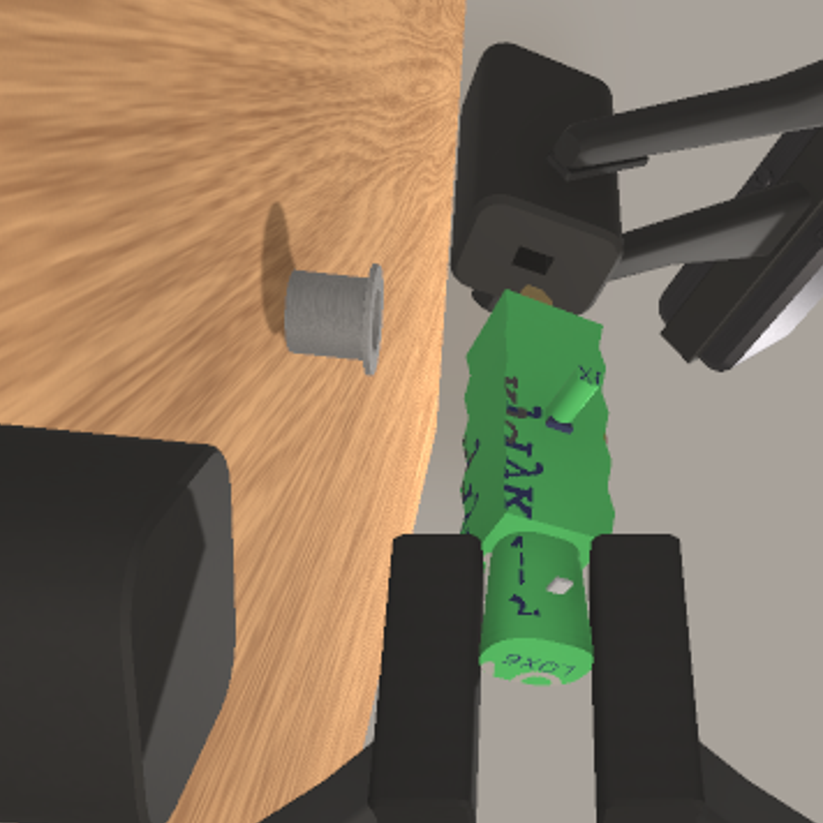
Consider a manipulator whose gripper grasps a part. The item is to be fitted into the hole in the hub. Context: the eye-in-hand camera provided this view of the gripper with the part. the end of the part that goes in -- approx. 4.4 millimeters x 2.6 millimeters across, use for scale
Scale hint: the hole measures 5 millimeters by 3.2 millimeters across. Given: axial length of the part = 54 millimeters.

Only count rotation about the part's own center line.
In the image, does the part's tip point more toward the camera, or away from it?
Away

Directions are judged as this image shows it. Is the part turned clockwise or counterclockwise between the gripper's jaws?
Clockwise

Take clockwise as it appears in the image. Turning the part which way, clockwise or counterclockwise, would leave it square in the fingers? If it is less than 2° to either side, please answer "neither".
Counterclockwise

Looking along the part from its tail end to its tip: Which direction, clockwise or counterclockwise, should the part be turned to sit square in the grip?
Counterclockwise
